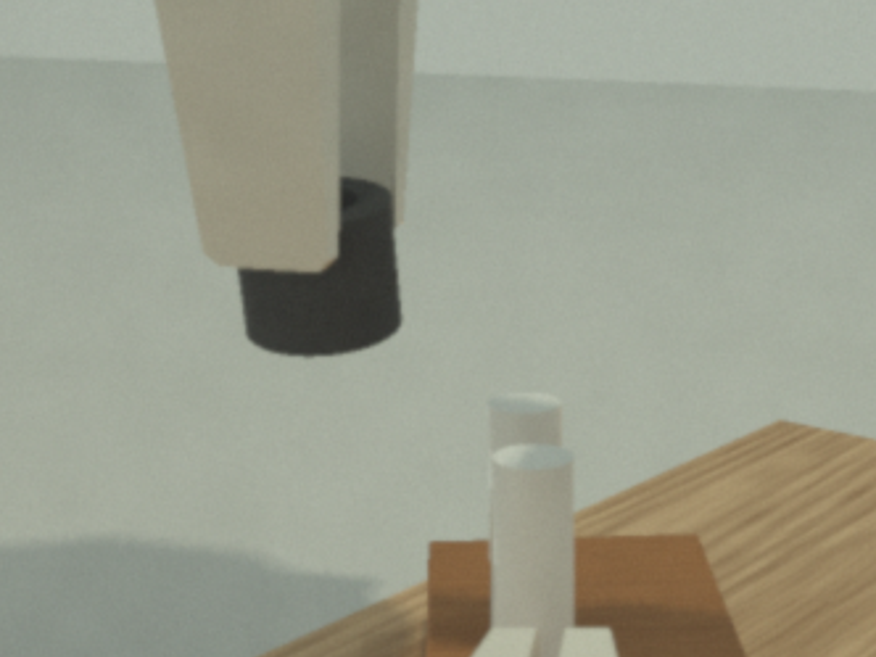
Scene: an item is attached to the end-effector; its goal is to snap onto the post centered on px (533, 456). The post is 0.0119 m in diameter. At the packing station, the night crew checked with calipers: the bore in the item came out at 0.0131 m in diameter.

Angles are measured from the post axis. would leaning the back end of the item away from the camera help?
yes
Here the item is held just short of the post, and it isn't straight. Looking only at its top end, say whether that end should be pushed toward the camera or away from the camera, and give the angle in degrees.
Away from the camera, 8°
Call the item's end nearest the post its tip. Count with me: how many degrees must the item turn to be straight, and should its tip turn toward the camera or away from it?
8 degrees, toward the camera.
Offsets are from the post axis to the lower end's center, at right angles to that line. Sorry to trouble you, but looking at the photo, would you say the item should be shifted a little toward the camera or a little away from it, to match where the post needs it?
toward
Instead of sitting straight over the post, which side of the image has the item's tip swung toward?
Right
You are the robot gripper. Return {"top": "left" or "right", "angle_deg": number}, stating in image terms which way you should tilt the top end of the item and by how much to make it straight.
{"top": "right", "angle_deg": 3}
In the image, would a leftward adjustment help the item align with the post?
No
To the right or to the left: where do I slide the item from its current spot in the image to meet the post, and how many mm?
To the right, 29.3 mm
